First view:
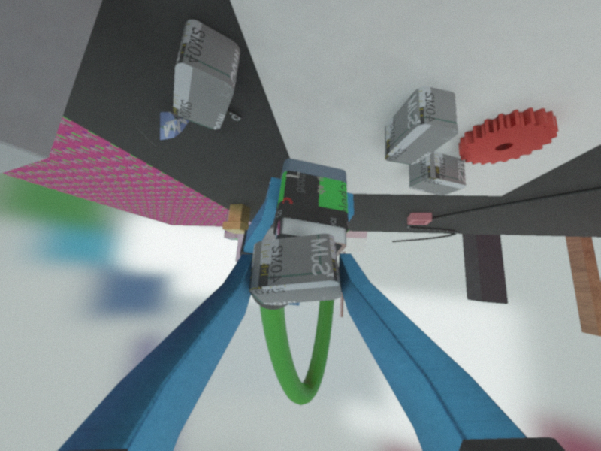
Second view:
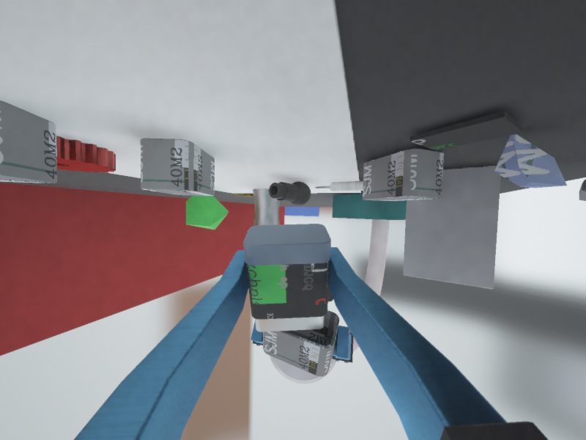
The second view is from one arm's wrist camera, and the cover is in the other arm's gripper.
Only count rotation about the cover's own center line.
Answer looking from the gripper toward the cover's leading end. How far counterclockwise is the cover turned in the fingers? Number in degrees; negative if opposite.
12
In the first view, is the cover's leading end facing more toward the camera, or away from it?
away
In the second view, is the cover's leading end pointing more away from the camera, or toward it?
toward
